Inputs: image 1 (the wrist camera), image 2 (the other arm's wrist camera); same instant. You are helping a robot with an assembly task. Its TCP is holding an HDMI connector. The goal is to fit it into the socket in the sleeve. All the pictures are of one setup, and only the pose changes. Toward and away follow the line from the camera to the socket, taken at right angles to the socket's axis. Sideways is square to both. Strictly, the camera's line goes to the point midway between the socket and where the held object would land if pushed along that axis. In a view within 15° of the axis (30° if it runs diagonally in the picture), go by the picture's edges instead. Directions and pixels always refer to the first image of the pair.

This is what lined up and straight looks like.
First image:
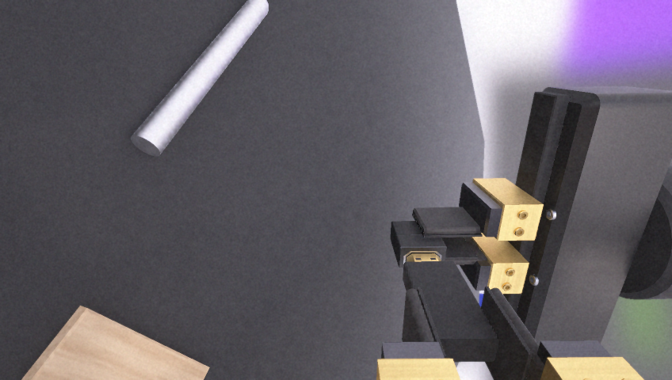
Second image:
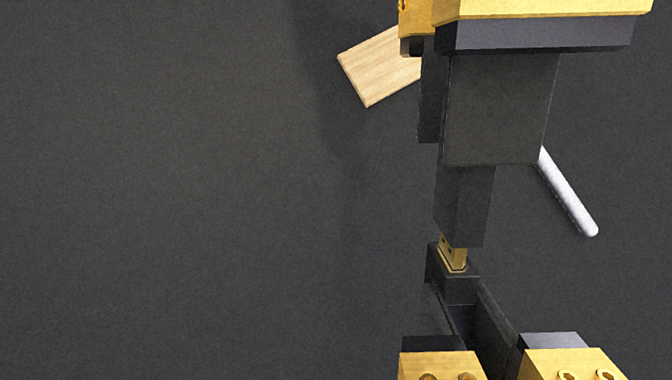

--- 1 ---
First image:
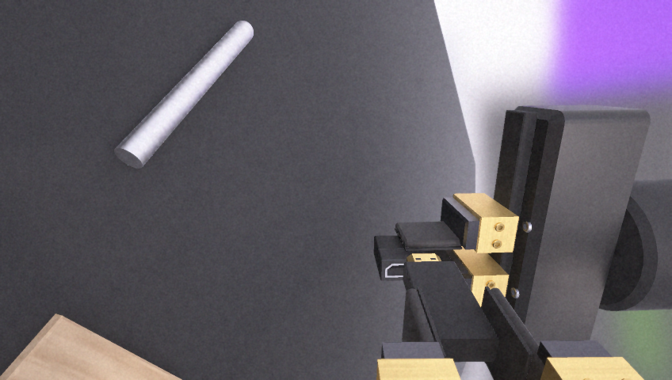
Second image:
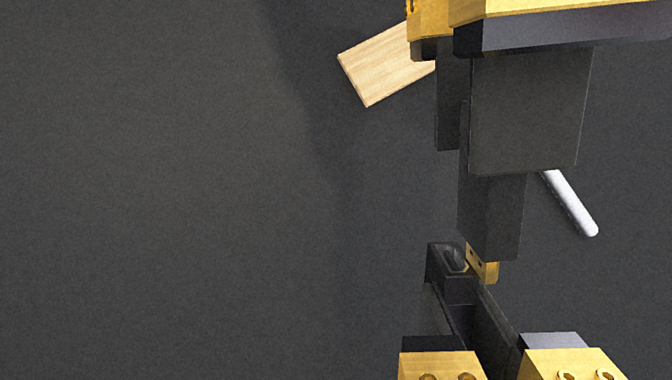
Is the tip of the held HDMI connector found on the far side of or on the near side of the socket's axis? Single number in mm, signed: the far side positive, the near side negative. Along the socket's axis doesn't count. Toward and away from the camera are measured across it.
-2.4

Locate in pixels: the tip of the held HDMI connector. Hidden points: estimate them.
[422, 257]

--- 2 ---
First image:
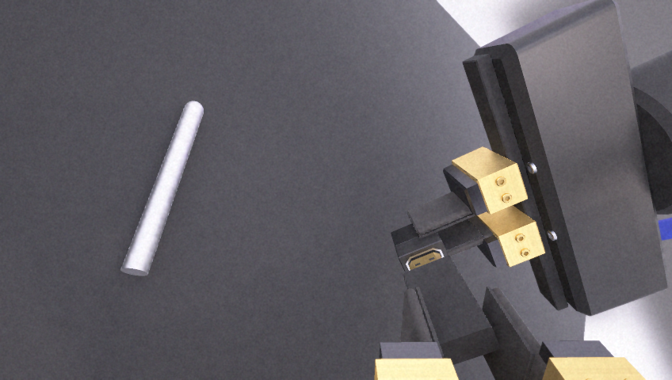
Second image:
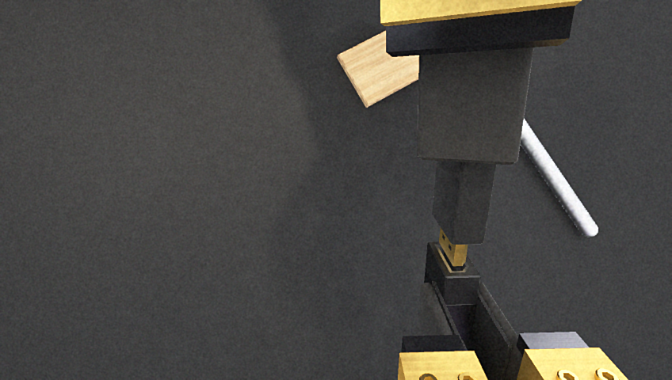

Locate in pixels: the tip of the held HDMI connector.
[424, 260]

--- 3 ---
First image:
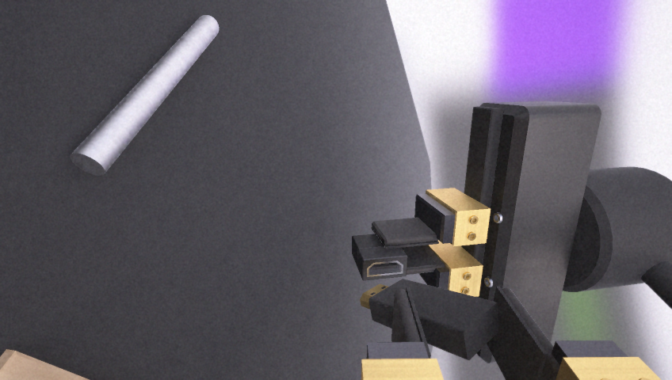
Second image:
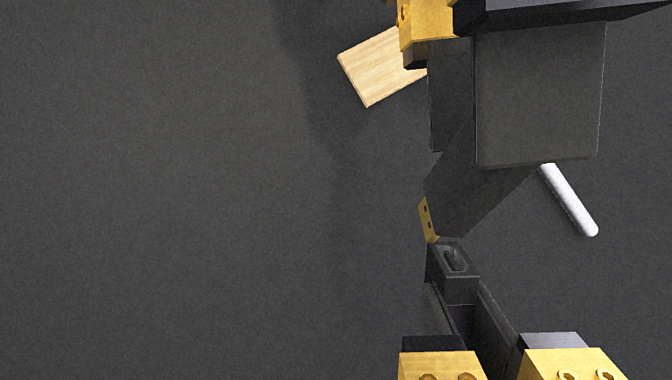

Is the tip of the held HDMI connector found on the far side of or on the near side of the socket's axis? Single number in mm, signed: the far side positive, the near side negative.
2.6

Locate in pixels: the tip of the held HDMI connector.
[371, 293]

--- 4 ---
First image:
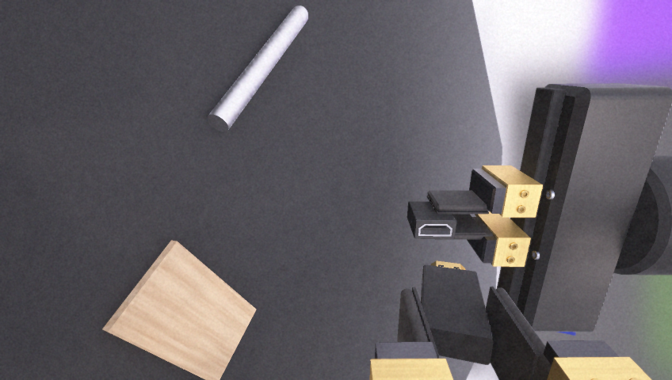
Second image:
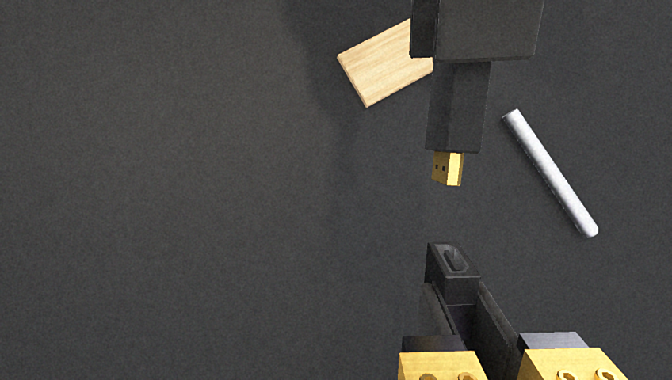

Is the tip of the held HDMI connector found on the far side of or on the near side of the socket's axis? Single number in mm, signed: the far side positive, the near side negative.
3.8

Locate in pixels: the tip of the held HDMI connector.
[447, 266]

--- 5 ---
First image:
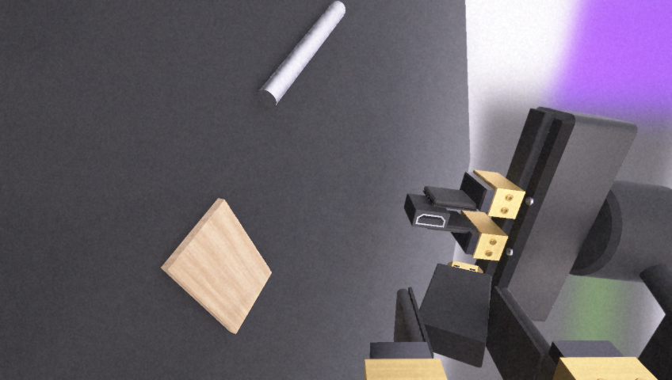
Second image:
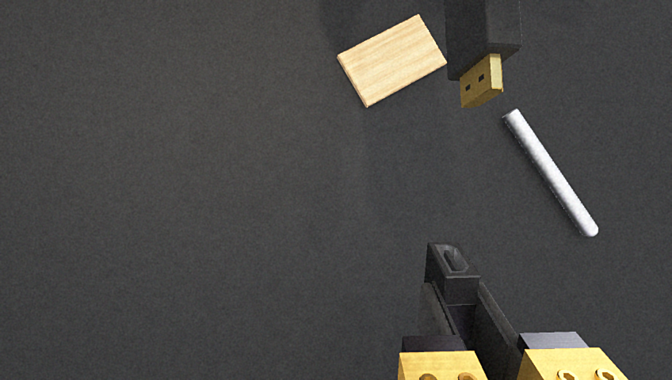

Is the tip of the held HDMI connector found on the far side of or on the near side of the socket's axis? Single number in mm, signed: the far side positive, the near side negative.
-1.8

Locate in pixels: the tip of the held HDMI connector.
[464, 267]
